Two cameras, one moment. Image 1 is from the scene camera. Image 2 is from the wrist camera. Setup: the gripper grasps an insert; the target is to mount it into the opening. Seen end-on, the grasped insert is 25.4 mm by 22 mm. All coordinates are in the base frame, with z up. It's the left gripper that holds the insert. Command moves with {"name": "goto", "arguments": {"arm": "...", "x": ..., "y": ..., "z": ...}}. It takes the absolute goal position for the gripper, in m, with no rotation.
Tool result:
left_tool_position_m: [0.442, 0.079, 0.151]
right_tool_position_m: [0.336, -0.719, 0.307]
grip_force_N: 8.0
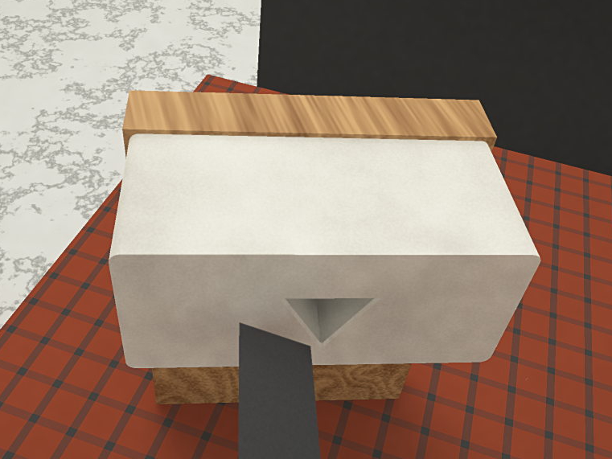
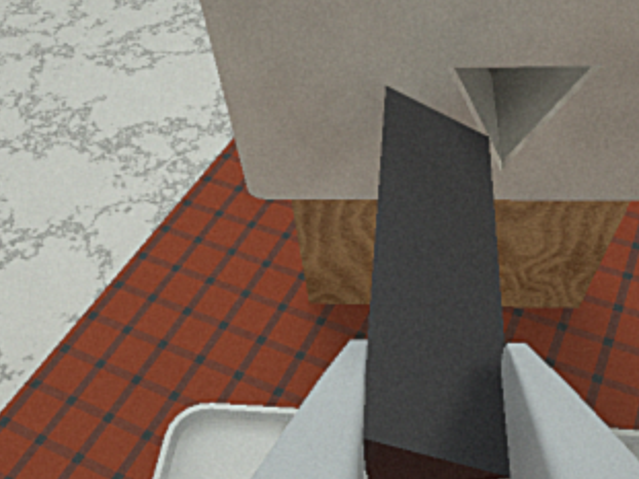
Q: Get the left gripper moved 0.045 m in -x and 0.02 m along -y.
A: {"name": "goto", "arguments": {"arm": "left", "x": 0.397, "y": 0.059, "z": 0.151}}
